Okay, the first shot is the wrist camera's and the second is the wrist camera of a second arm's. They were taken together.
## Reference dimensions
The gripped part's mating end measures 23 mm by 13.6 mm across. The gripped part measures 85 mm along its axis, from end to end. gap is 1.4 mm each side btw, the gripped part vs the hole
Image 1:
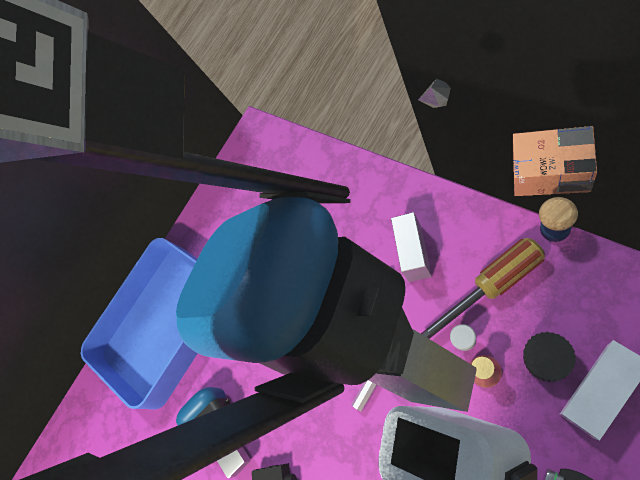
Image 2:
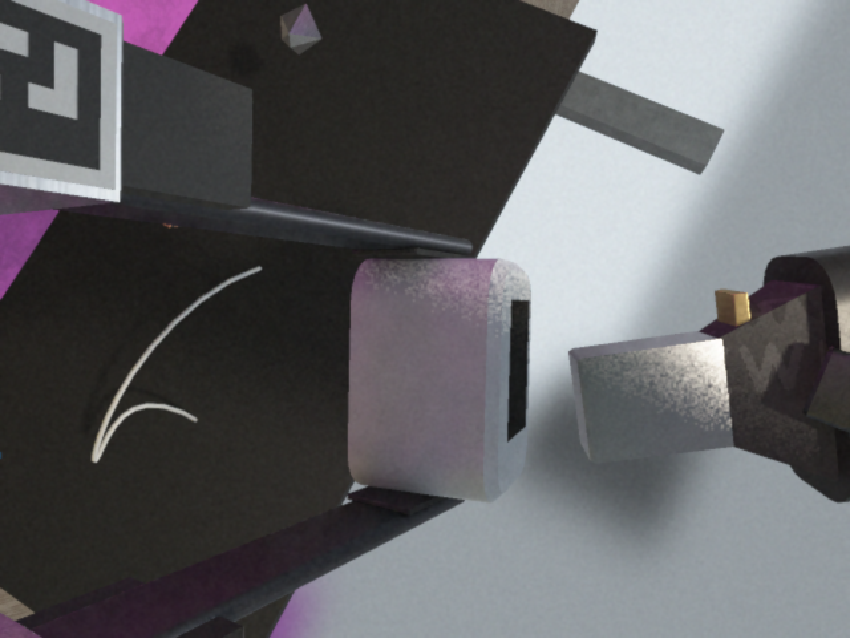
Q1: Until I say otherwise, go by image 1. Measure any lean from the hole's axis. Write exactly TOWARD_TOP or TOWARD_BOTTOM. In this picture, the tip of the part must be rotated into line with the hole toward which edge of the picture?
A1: TOWARD_TOP
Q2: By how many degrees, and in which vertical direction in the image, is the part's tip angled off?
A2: 17° down
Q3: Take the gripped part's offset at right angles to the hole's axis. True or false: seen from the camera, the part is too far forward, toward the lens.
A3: True
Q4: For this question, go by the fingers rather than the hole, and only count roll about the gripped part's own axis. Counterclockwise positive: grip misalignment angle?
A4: +11°
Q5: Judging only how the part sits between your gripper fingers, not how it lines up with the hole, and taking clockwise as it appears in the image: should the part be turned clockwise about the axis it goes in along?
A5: Yes
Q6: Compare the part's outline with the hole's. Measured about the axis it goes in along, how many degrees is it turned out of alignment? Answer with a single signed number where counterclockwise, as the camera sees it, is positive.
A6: +6 degrees
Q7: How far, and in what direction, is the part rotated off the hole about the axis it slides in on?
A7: 6 degrees counterclockwise
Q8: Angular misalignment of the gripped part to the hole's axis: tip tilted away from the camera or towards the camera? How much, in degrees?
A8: towards, 6 degrees
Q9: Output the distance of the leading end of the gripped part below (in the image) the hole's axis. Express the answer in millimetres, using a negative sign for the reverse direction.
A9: -20.4
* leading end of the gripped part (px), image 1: (444, 386)
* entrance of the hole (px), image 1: (423, 452)
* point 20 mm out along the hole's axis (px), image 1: (385, 455)
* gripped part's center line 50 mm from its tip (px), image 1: (327, 322)
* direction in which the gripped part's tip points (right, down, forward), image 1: [0.76, 0.49, 0.43]
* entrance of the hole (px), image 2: (518, 367)
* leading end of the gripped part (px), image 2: (578, 404)
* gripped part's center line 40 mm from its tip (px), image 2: (764, 379)
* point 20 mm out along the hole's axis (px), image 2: (628, 374)
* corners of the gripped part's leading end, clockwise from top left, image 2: (568, 351), (577, 361), (590, 460), (580, 442)
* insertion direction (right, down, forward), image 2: [-0.93, -0.03, 0.35]
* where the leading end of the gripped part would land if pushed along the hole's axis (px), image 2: (540, 401)
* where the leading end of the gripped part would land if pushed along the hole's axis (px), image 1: (459, 388)
